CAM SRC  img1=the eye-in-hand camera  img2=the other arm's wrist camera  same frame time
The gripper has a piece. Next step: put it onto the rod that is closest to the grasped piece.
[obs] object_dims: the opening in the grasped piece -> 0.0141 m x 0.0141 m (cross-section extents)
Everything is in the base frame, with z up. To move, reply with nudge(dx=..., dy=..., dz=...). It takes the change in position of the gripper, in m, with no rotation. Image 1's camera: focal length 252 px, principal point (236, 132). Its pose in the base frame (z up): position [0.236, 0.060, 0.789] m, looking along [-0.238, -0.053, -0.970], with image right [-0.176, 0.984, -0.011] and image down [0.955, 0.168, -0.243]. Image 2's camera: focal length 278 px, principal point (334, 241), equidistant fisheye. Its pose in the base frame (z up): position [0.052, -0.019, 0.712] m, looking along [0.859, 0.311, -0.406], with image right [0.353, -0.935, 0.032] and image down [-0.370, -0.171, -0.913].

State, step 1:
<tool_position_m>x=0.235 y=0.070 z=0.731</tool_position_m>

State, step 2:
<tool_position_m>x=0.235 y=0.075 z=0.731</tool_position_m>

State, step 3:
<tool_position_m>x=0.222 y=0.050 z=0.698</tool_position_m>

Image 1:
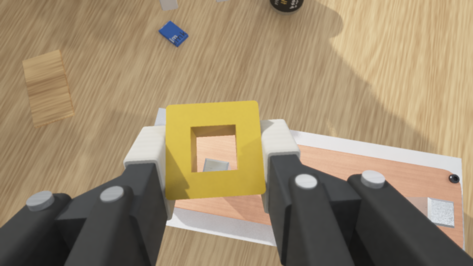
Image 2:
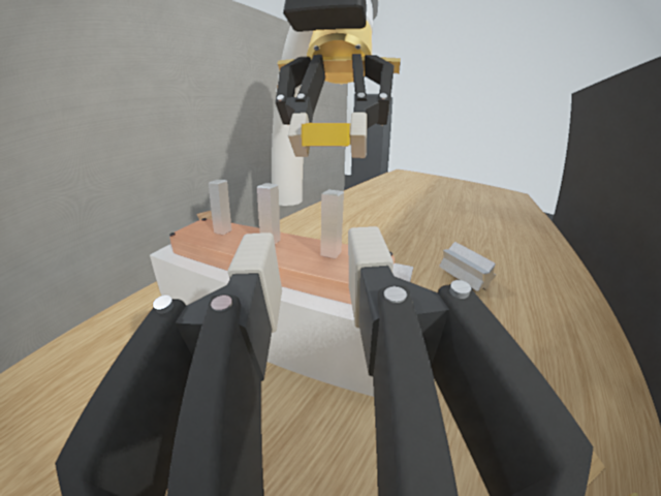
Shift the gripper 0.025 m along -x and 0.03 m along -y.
nudge(dx=-0.025, dy=-0.030, dz=0.000)
